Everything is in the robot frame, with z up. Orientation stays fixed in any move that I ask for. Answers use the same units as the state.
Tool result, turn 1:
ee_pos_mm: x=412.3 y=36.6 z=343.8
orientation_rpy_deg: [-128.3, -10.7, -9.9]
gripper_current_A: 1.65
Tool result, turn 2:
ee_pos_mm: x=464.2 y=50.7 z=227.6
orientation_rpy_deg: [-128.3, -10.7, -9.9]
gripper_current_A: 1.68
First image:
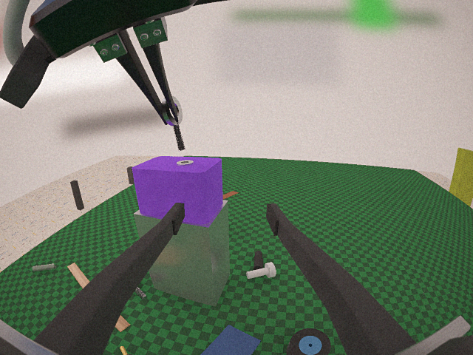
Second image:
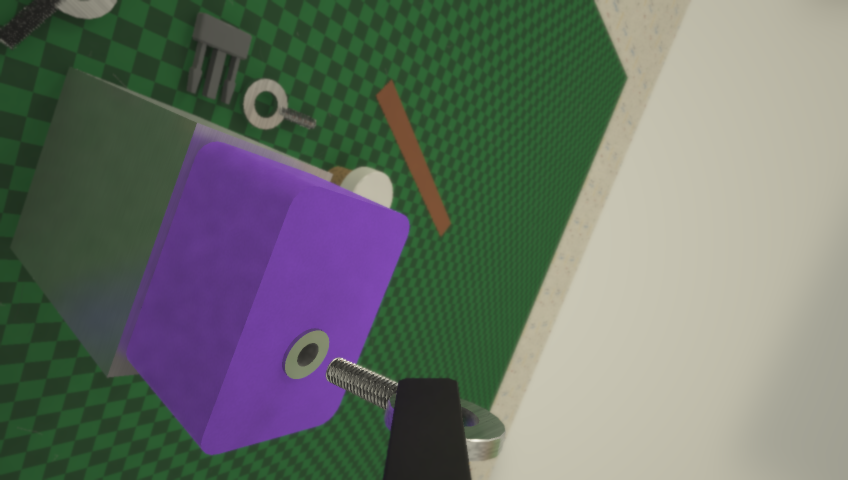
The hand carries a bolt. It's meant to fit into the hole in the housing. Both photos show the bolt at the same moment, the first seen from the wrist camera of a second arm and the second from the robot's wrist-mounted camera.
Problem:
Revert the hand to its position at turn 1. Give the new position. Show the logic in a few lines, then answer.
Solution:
Now at x=464.2 y=50.7 z=227.6
Move by x=-51.9 y=-14.1 z=116.2
x: 464.2 - 51.9 = 412.3
y: 50.7 - 14.1 = 36.6
z: 227.6 + 116.2 = 343.8
=> x=412.3 y=36.6 z=343.8
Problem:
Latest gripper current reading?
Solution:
1.68 A
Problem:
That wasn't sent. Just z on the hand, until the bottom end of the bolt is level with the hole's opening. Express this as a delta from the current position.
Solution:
x=0.0 y=0.0 z=-12.5
